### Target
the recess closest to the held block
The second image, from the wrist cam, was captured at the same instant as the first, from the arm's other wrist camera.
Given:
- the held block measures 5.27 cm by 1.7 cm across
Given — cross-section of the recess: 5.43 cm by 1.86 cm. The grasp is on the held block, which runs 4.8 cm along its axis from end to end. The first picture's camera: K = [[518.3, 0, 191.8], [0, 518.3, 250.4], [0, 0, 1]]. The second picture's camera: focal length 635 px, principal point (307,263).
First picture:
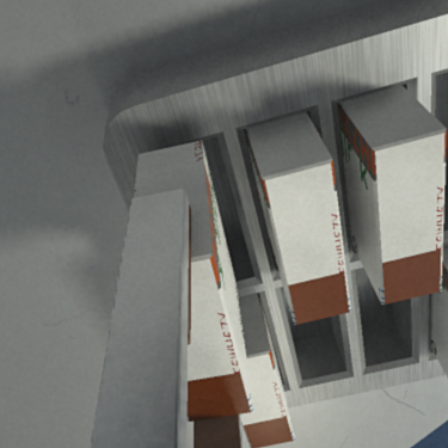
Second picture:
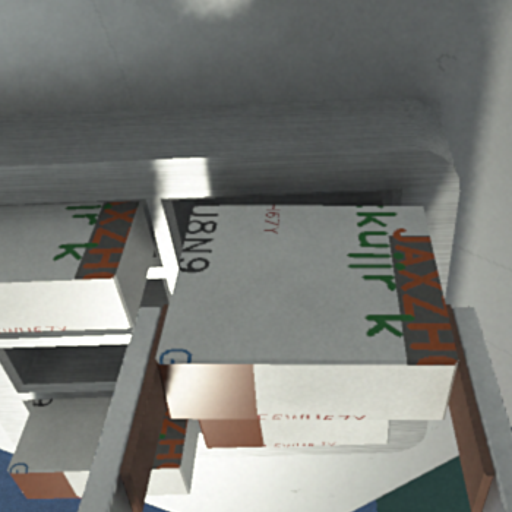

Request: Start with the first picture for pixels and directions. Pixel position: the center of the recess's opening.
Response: (209,225)
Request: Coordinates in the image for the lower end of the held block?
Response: (192,225)
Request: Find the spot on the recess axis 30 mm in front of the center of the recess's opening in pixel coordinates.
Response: (218,290)
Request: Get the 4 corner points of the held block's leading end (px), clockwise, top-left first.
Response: (141,154), (200,141), (234,283), (186,292)
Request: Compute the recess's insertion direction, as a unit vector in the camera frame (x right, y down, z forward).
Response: [-0.05, -0.61, 0.79]
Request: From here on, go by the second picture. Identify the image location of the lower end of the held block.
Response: (308,233)
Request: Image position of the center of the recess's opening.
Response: (283,229)
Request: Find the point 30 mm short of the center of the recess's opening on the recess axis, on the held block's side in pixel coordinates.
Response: (280,317)
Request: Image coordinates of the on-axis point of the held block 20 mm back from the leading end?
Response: (307,290)
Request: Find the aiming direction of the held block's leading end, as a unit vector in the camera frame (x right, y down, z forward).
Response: [0.01, -0.65, 0.76]
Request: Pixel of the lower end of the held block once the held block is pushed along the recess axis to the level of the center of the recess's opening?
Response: (308,215)
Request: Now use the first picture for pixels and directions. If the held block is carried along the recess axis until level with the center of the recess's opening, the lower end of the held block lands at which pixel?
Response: (191,212)
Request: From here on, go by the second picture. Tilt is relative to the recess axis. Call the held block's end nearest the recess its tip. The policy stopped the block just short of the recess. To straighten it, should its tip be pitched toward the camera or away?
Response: Its tip should be pitched toward the camera.
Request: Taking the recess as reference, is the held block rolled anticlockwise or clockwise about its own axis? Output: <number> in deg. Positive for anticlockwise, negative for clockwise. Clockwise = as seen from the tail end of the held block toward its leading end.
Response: -3
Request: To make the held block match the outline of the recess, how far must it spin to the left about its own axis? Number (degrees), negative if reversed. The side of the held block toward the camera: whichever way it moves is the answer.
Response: 3
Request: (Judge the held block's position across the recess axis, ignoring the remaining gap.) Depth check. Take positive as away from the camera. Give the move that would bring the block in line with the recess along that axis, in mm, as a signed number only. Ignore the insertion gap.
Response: +4.6
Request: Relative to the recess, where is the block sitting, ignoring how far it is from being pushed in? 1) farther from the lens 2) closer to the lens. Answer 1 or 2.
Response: 2
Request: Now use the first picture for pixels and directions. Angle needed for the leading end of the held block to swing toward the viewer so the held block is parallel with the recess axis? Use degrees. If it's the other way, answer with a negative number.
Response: -1
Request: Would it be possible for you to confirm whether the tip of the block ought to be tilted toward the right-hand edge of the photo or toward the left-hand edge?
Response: It ought to be tilted toward the left-hand edge.
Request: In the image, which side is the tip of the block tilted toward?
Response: Right
